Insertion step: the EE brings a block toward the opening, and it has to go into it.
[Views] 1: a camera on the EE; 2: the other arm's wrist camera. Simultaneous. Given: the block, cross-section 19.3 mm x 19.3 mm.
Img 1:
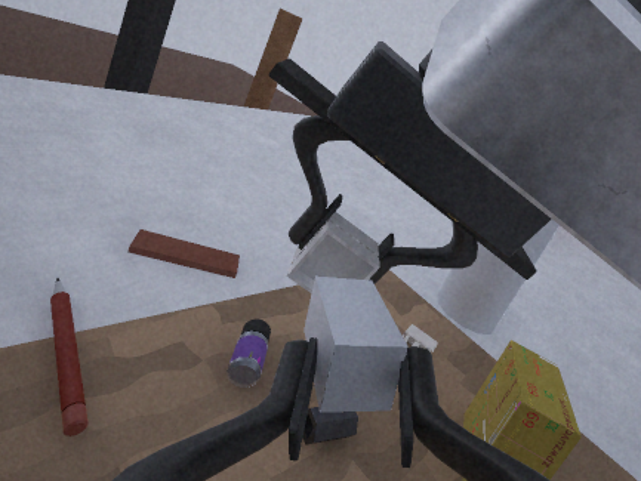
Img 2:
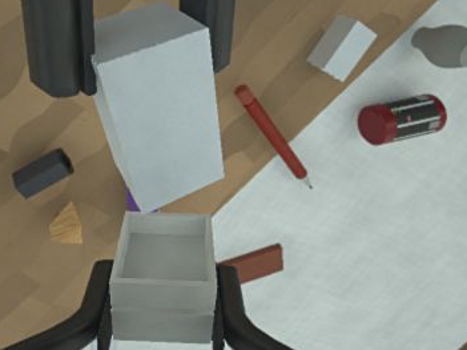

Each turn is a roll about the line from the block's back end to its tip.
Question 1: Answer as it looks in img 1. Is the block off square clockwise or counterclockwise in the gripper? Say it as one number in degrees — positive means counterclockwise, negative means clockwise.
-10
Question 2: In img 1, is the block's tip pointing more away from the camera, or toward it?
away
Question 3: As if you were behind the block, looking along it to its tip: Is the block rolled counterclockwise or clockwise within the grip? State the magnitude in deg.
10 degrees clockwise
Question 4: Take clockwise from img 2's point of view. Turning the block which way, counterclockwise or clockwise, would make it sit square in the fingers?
counterclockwise
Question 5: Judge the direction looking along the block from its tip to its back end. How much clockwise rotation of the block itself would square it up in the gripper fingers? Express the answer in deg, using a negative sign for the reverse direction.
+10
